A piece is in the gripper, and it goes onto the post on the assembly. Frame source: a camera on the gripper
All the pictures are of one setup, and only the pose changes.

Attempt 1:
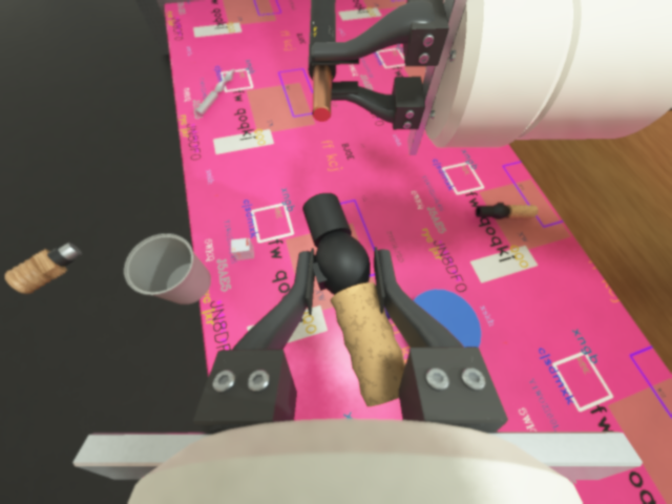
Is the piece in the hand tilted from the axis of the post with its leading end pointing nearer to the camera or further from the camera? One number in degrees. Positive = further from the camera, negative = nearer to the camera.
+2.5
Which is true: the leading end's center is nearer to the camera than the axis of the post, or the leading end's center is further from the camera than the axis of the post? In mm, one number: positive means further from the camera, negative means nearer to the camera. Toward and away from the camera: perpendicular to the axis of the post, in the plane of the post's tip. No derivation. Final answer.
-0.1
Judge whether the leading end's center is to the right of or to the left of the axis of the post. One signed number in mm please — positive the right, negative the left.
0.0
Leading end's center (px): (320, 204)
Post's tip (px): (321, 114)

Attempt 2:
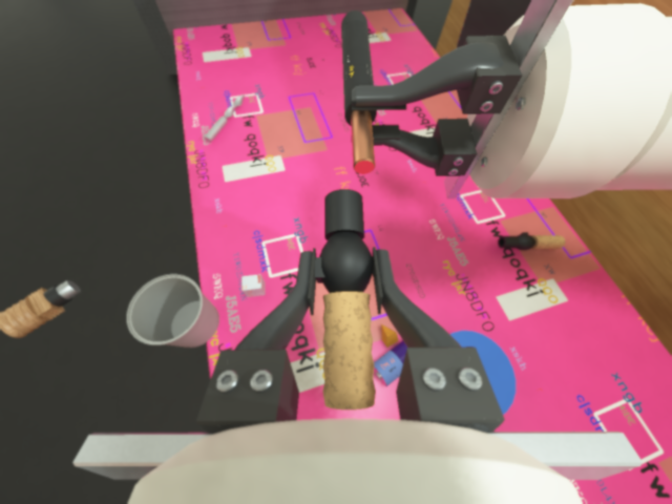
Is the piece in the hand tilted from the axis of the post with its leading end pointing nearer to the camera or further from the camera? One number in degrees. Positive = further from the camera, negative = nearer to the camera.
-6.7
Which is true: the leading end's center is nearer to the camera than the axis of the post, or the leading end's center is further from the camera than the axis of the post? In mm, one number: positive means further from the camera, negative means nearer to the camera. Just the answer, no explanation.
+2.3
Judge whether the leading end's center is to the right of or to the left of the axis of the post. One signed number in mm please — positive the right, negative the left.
-10.0
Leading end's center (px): (343, 198)
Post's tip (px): (364, 167)

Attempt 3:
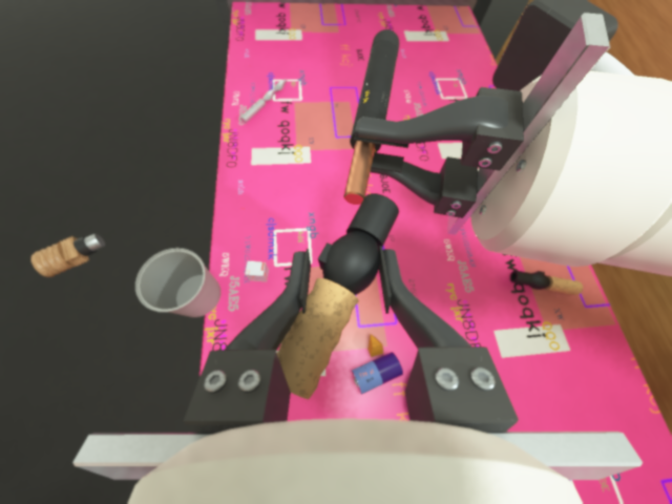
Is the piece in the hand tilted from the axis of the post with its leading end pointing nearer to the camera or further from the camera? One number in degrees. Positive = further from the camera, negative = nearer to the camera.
-0.2
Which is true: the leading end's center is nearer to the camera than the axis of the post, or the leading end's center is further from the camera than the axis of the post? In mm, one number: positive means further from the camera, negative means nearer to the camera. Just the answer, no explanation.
-3.4
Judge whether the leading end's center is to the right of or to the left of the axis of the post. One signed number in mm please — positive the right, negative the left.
+12.9
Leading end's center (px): (381, 205)
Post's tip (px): (353, 199)

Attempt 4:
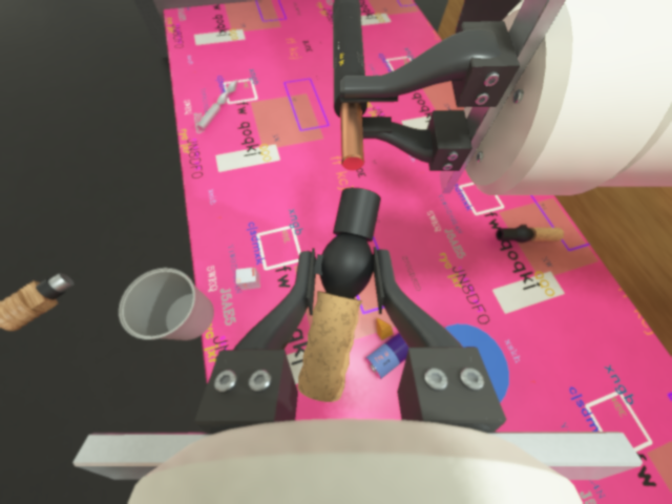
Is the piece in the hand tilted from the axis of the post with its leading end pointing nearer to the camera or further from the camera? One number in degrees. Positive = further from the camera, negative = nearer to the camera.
-15.4
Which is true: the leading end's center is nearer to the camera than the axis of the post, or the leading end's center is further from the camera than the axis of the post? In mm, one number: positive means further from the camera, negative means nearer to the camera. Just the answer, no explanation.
+2.4
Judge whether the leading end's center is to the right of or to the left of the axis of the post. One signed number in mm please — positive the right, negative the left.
+3.0
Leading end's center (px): (361, 194)
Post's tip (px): (352, 163)

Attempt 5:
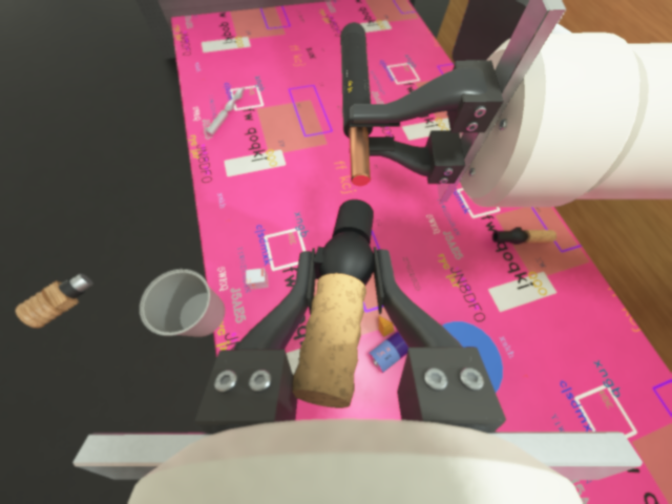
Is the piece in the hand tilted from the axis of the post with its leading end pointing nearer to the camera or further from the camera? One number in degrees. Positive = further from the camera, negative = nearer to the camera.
+19.2
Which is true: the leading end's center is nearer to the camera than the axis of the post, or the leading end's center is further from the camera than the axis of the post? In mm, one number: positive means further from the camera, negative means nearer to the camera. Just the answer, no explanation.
-0.5
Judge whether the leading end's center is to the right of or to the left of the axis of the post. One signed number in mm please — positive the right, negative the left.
-3.1
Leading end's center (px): (356, 212)
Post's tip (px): (360, 180)

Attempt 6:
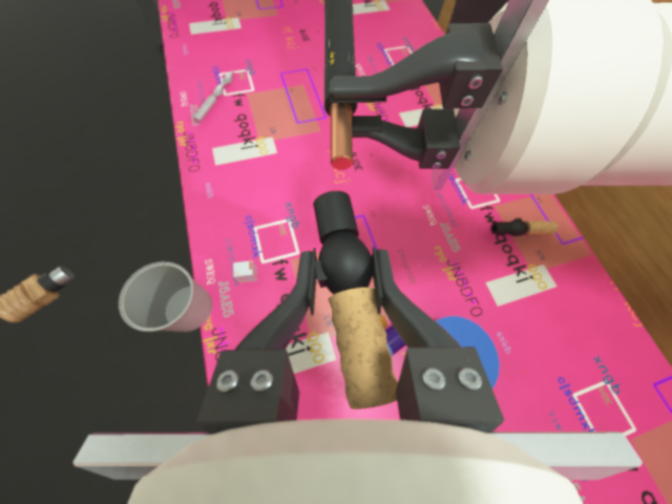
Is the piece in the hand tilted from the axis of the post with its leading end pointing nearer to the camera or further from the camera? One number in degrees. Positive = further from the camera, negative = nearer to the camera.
+0.8
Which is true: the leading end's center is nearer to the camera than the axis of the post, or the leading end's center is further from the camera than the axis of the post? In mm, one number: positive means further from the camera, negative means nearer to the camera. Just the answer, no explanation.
+6.1
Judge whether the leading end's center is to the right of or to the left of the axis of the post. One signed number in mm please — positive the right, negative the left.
-4.8
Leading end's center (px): (331, 201)
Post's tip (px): (341, 163)

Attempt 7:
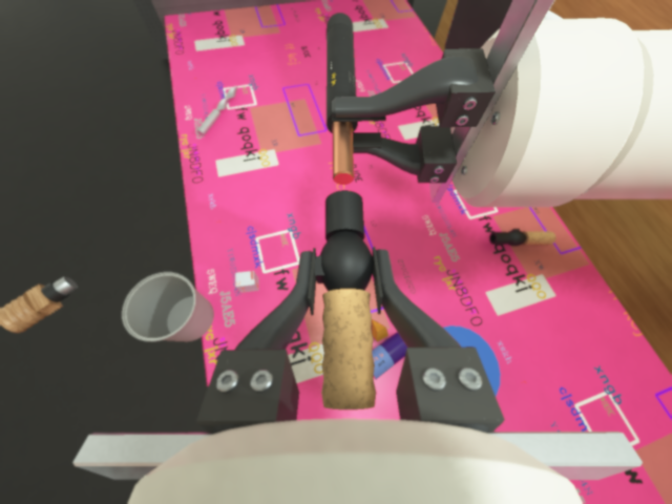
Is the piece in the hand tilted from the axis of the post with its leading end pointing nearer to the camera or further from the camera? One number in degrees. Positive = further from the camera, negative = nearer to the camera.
0.0
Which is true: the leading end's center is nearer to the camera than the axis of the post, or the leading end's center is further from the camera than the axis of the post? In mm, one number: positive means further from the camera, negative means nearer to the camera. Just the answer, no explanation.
0.0
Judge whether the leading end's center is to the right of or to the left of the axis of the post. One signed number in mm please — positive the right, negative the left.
0.0
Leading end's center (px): (344, 200)
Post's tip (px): (343, 179)

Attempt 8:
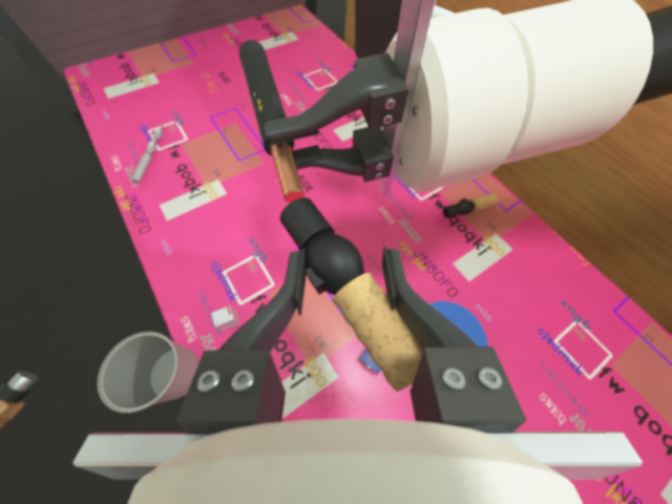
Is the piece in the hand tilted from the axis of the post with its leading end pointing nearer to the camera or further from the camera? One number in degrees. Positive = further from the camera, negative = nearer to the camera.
+0.9
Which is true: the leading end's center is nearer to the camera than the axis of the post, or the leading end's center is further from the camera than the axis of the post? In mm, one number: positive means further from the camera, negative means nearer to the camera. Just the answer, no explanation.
-4.8
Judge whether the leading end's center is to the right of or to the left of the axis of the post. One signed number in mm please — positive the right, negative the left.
-1.1
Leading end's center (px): (296, 211)
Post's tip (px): (294, 197)
